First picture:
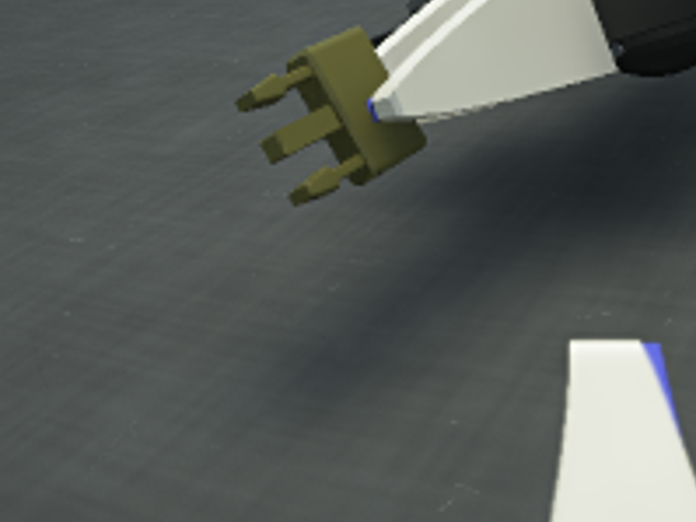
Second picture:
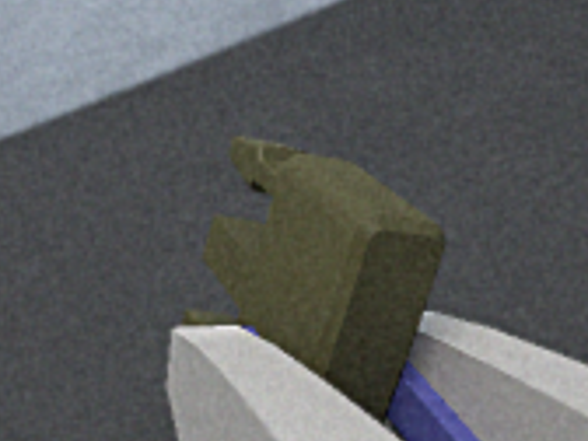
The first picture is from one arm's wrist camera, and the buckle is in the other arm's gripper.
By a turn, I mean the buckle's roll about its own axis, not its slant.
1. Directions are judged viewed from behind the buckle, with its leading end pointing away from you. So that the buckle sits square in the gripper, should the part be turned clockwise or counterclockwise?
counterclockwise

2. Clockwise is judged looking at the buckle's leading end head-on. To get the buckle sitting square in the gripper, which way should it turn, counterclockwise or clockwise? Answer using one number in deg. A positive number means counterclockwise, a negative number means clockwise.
-11

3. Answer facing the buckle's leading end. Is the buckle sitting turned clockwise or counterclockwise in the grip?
counterclockwise
